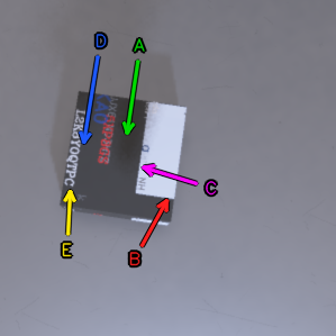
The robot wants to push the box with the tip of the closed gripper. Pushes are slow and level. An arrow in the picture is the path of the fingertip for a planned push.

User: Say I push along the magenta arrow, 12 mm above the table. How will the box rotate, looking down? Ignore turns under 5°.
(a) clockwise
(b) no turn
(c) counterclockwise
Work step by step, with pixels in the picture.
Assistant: The push goes from [196, 183] to [144, 167].
In the picture, it goes mostly left.
The center of mass is at [123, 159].
The push's line passes through the center of mass.
Pushing left, through the center of mass, slides it with almost no turn.
Answer: b
